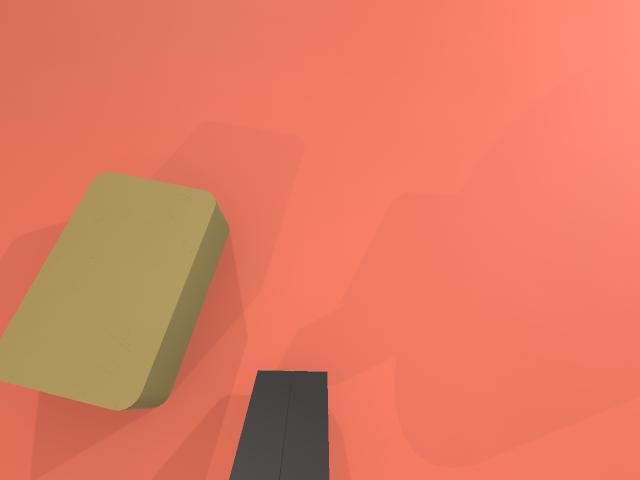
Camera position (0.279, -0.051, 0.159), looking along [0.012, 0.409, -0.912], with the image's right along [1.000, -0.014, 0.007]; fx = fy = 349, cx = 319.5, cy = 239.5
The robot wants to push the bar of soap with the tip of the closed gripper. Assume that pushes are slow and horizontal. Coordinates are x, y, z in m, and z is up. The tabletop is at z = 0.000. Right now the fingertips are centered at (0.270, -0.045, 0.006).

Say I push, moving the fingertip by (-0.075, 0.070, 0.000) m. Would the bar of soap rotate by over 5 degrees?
Yes.
